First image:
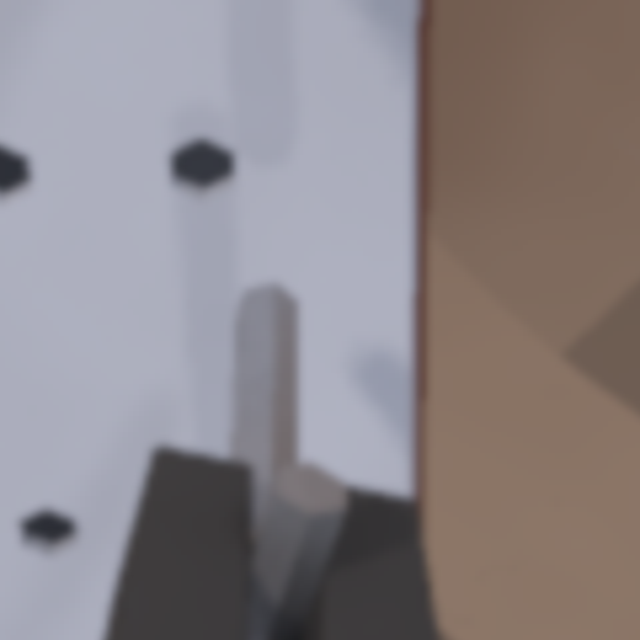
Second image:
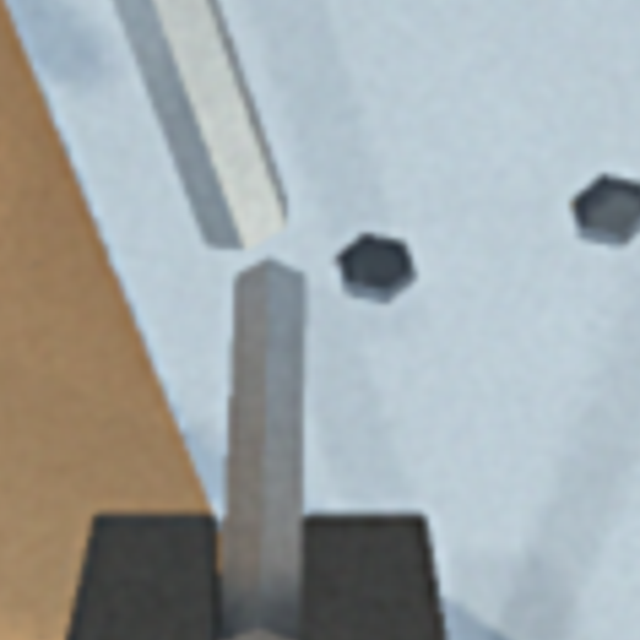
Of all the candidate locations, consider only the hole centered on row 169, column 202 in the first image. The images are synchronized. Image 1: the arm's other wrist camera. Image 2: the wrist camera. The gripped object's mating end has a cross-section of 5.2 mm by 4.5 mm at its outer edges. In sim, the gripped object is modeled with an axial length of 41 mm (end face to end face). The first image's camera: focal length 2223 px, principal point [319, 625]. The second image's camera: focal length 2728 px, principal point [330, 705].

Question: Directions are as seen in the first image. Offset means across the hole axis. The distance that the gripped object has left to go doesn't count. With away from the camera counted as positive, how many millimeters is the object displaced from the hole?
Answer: 6.1 mm
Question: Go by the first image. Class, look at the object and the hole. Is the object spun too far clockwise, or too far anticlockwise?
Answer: clockwise
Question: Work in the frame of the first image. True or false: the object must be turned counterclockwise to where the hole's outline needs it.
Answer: True
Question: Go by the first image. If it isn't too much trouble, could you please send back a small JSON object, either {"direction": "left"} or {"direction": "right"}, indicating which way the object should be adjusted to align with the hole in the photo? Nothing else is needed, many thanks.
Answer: {"direction": "left"}
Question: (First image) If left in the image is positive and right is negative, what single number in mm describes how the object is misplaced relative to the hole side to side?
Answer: -5.5 mm
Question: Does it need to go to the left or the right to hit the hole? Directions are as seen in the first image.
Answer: left
